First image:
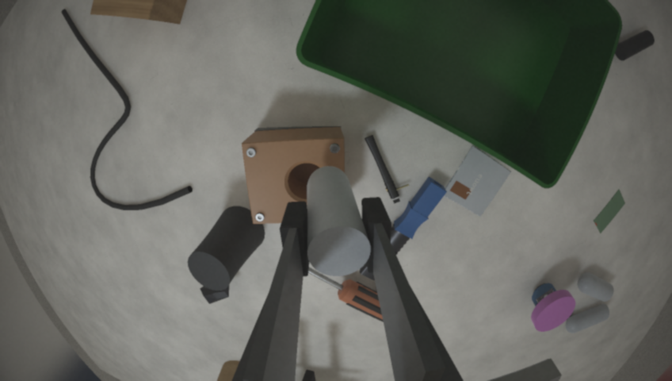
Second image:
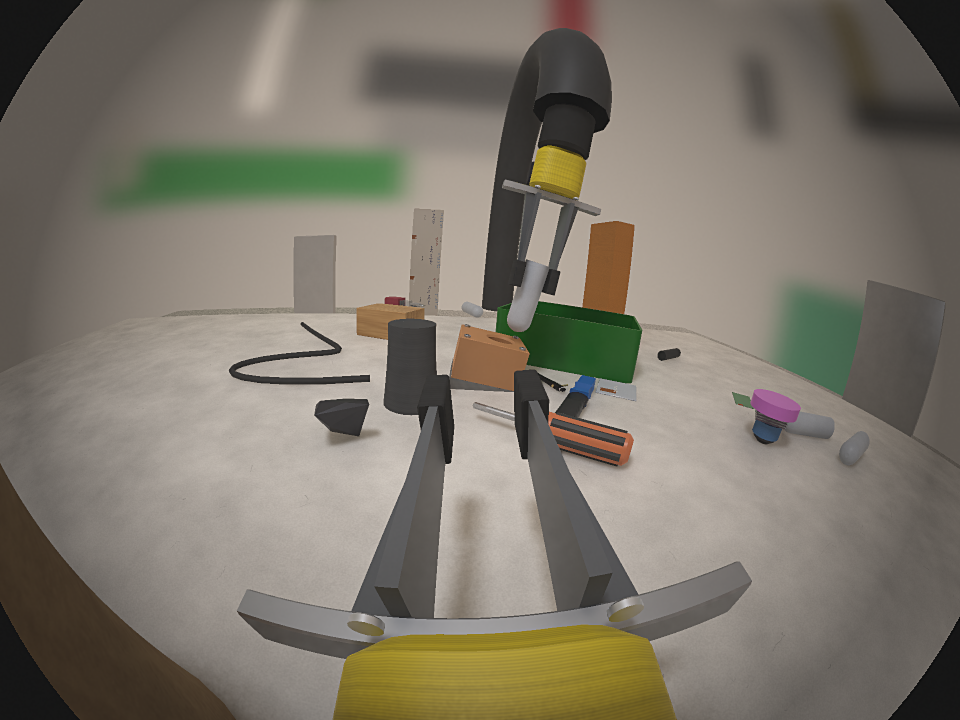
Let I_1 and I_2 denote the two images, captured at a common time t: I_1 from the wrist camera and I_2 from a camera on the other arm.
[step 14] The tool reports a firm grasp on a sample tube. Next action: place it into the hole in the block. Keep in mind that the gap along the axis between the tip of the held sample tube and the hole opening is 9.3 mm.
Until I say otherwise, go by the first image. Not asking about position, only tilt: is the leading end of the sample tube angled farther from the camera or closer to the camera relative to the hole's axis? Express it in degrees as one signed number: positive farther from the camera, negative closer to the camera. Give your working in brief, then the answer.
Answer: If it were straight, the sample tube would be seen about 20° from end-on
It's seen about 23° from end-on
Its tail end leans 23 - 20 = 3° farther from the camera, so its leading end points closer to the camera
Final answer: -3
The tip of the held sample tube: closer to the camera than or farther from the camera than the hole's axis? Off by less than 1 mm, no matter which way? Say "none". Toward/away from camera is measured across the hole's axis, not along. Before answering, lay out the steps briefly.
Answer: The first image: leading end at (327, 179), hole at (306, 182)
The second image: leading end at (515, 330), hole at (500, 339)
Let g be the gap along the axis, d the offset away from the first image's camera, and s the offset to the right in the first image
s ≈ 11.2 mm
In the first image it looks -3.2 mm out along the axis: 0.36 g + 0.93 d - 0.09 s = -3.2
In the second image it looks 10.5 mm out along the axis: 0.98 g - 0.21 d + 0.02 s = 10.5
Solving: g = 9.2 mm, d = -5.9 mm
Final answer: closer
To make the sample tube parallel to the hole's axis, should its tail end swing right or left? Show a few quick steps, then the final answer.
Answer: Leading end at (327, 179)
50 mm back along its center line: (335, 230)
If it were straight, that would be at (330, 225)
The difference has a component of 5.8 px right
At about 2.63 px/mm, that's 5.8 / 2.63 = 2.2 mm
Its tail end leans asin(2.2 / 50) = 3° that way, so its leading end points left
Final answer: left
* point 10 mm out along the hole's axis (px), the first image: (306, 189)
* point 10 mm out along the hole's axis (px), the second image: (503, 328)
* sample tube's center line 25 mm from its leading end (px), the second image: (524, 304)
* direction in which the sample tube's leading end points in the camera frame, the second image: [-0.29, 0.90, 0.33]
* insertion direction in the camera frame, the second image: [-0.24, 0.93, 0.28]
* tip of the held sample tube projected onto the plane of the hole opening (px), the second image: (512, 340)
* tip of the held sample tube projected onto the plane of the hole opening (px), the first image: (326, 173)
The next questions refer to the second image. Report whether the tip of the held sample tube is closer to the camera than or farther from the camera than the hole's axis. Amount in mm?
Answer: 7.1 mm farther
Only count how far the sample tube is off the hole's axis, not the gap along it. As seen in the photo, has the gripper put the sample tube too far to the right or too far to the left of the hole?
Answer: It has put it too far to the right.
